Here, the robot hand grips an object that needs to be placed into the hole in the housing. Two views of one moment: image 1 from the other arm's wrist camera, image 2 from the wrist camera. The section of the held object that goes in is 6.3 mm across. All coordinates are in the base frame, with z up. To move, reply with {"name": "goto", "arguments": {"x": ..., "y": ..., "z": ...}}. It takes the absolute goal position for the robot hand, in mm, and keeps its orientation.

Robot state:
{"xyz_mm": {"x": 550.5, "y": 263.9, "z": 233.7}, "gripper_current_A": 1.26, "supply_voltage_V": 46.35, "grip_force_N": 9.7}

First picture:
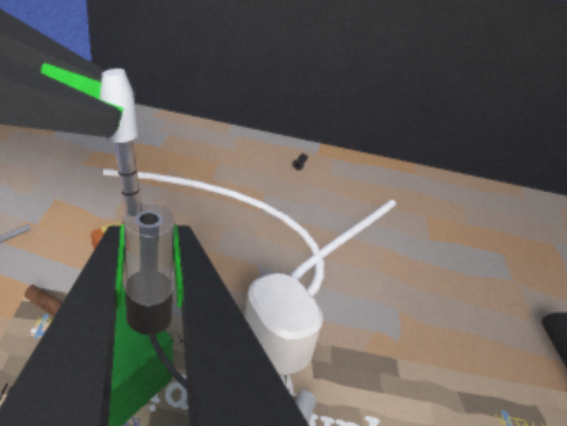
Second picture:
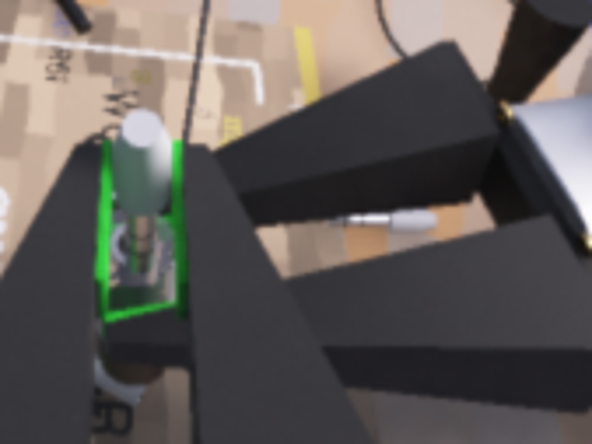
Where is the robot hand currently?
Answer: {"x": 550.5, "y": 263.9, "z": 233.7}

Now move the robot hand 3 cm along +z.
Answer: {"name": "goto", "arguments": {"x": 550.5, "y": 263.9, "z": 263.7}}

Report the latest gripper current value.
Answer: 1.26 A
